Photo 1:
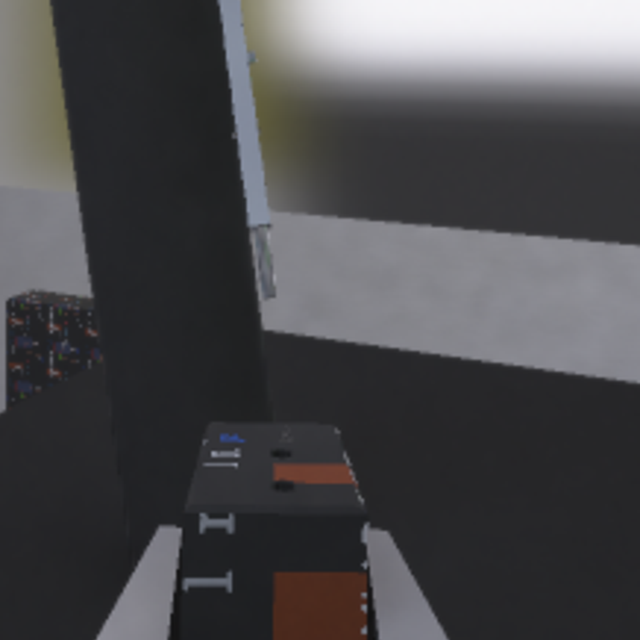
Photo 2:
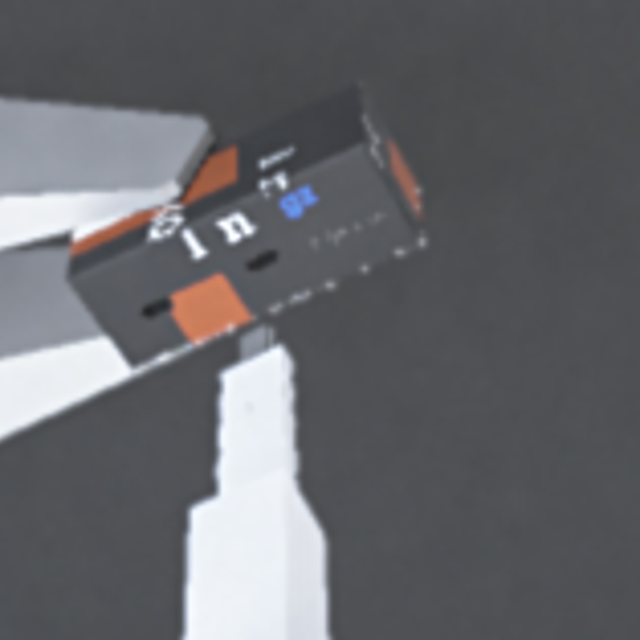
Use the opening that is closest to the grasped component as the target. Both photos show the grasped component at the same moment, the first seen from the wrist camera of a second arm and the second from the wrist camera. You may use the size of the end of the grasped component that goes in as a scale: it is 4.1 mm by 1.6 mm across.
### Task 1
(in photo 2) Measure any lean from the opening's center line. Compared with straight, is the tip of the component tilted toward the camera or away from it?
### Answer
The tip is tilted 10.3° away from the camera.

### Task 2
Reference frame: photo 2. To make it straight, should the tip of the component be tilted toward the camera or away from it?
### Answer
The tip should be tilted 10.3° toward the camera.

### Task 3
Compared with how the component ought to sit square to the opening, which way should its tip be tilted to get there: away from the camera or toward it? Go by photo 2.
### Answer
Toward it

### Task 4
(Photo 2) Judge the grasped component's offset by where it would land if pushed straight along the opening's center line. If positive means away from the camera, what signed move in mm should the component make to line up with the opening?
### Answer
+1.4 mm

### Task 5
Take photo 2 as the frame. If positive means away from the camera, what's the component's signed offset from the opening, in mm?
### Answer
-1.4 mm

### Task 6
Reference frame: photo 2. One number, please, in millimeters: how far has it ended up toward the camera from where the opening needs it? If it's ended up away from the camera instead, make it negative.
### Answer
+1.4 mm
